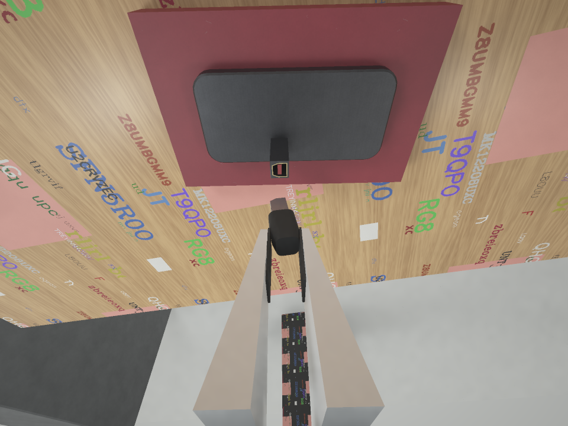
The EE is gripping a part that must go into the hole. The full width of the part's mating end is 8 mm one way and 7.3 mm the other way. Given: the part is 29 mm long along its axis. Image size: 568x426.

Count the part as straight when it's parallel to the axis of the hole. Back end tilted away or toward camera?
toward
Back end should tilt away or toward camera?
away
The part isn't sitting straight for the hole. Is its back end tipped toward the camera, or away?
Toward
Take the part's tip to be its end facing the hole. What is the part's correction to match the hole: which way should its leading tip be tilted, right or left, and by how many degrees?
Right, 8 degrees
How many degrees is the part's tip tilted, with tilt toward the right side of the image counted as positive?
-8°
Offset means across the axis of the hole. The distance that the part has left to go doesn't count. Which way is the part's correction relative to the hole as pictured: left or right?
Right
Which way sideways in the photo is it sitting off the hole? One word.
left
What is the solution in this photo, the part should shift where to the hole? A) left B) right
B
